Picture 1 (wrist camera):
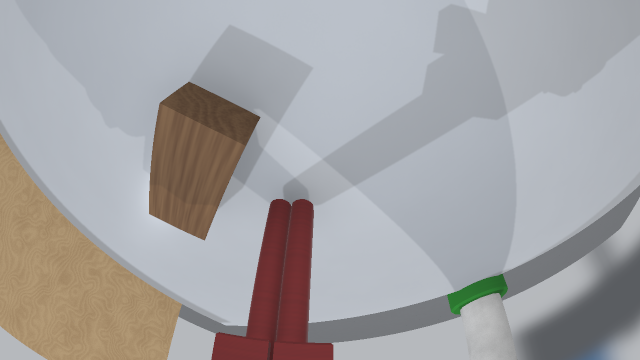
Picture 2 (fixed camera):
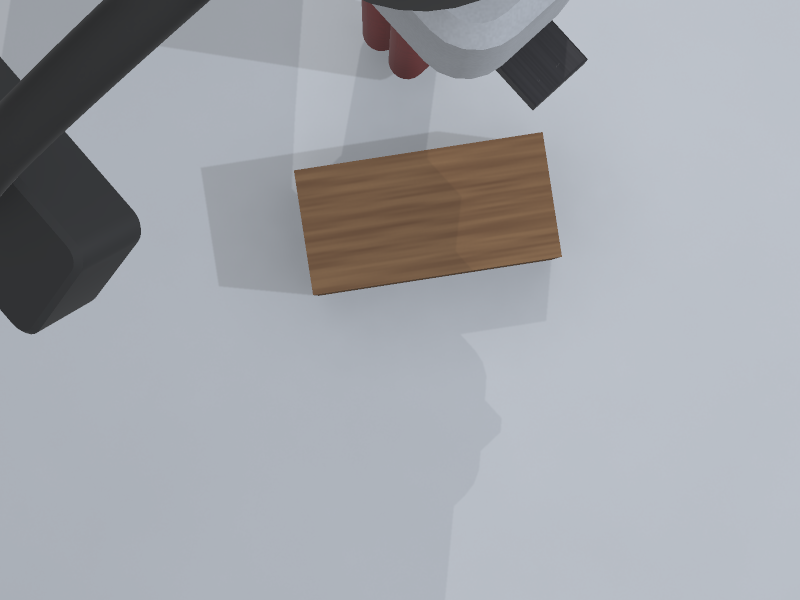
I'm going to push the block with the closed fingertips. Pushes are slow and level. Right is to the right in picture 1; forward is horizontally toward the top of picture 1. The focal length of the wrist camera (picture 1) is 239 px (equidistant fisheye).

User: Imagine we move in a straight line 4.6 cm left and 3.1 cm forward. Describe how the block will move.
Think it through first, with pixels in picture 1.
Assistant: The push goes from (292, 207) to (208, 167).
In picture 1, it goes mostly left.
The center of mass is at (193, 171). Projected to the push's height, it's at (198, 163).
The push's line passes through the center of mass.
Pushing left, through the center of mass, slides it with almost no turn.
Answer: It slides along with almost no turn.

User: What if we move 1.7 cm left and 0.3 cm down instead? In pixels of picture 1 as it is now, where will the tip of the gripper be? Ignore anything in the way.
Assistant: (265, 204)

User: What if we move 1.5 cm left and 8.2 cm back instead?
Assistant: (283, 270)

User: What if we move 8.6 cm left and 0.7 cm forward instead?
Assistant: (169, 195)

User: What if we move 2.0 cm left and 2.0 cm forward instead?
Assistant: (255, 182)

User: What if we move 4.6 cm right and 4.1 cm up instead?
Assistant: (377, 268)

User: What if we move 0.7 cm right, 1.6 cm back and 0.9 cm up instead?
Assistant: (304, 236)

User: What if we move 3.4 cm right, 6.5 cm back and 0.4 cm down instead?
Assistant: (340, 258)
